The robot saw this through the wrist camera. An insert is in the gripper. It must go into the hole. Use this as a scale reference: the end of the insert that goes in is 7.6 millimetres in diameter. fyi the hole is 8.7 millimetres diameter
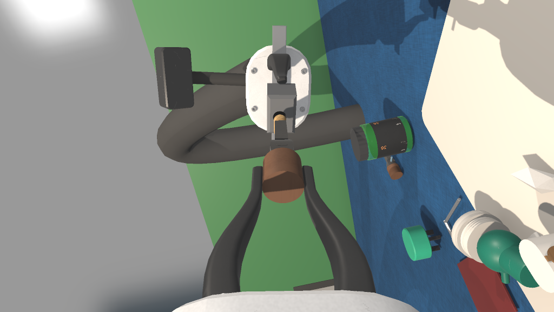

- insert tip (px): [279, 119]
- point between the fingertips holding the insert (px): [282, 169]
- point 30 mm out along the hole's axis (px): [280, 142]
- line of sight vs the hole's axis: 29°
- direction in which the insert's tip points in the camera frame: [-0.02, -0.58, 0.81]
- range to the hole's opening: 21.4 cm
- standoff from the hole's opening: 6.3 mm
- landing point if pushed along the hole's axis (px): [279, 114]
